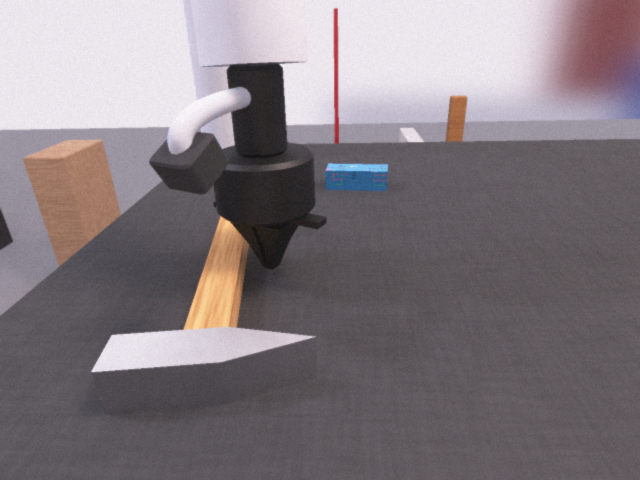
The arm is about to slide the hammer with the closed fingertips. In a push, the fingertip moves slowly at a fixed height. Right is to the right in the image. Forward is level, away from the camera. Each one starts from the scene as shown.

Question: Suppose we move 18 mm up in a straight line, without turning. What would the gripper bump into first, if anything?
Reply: Nothing

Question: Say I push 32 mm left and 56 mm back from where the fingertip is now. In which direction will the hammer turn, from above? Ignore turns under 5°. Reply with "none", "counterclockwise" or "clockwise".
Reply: counterclockwise

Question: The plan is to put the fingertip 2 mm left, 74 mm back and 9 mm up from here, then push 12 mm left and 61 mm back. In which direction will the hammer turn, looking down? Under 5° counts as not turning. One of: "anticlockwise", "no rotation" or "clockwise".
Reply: clockwise

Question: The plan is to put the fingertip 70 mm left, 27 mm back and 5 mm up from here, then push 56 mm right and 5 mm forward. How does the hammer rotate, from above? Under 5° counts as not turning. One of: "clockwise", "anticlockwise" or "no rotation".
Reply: clockwise

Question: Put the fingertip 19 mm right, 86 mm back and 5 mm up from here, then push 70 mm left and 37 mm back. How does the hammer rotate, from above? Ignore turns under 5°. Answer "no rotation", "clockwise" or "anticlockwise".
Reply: anticlockwise
